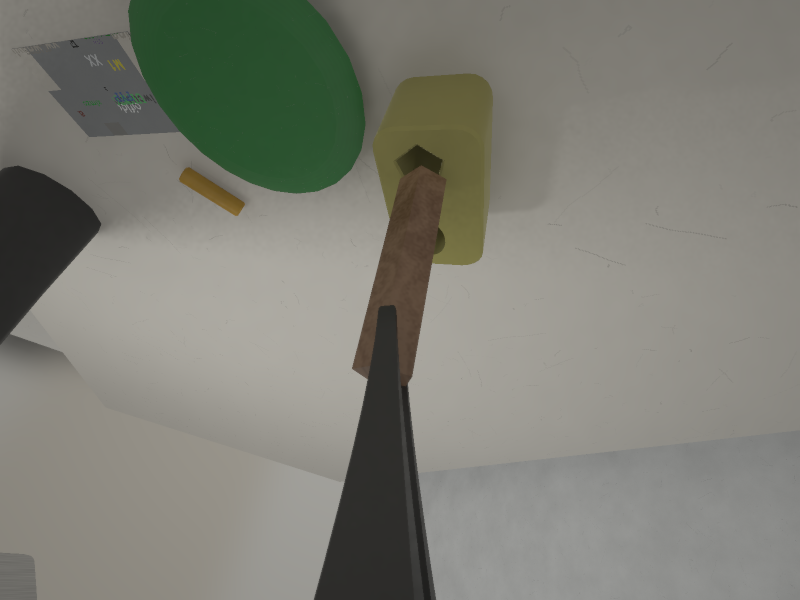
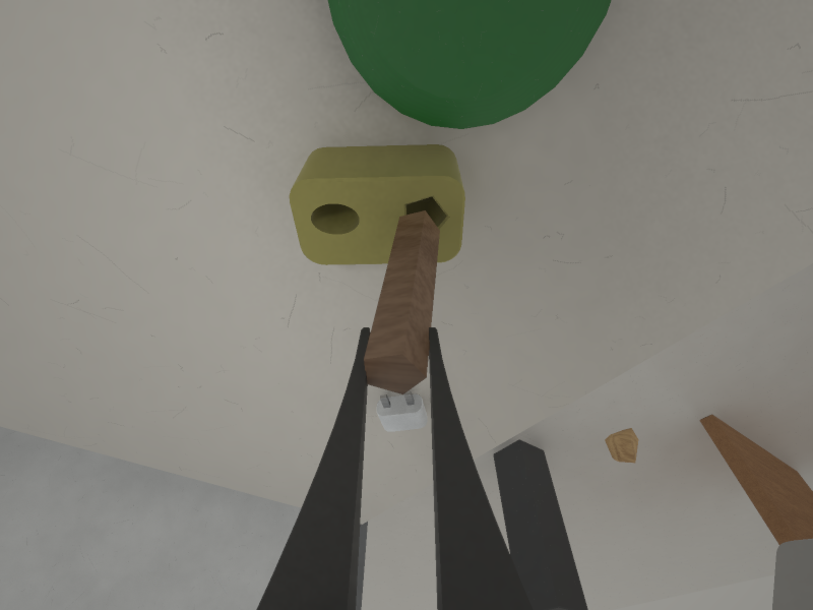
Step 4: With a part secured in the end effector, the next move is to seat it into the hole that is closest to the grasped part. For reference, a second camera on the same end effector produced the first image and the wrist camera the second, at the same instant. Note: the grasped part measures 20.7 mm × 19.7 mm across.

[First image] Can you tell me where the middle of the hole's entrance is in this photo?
(419, 168)
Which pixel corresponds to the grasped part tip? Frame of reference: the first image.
(423, 184)
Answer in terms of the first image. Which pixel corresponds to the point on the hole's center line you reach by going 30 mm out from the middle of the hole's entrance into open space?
(405, 214)
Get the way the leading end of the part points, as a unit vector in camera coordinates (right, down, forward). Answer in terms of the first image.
[0.18, -0.87, 0.47]
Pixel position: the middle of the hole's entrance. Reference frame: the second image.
(424, 217)
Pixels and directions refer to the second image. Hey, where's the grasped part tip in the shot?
(417, 229)
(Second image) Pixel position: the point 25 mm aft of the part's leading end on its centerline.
(412, 258)
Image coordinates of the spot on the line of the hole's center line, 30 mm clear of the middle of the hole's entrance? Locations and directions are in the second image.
(426, 250)
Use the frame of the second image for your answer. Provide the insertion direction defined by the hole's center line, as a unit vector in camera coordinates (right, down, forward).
[0.01, -0.66, 0.75]
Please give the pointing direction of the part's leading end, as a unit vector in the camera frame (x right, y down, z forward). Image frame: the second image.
[0.11, -0.67, 0.74]
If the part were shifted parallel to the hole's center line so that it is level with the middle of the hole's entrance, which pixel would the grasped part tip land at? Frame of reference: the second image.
(417, 222)
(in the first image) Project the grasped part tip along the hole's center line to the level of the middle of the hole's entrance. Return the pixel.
(426, 175)
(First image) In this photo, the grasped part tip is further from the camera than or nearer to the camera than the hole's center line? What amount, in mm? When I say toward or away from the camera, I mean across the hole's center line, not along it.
2.4 mm further
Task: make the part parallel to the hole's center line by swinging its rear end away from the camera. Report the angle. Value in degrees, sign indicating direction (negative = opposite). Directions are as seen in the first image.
-5
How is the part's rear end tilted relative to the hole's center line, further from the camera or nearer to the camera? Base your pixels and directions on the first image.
further
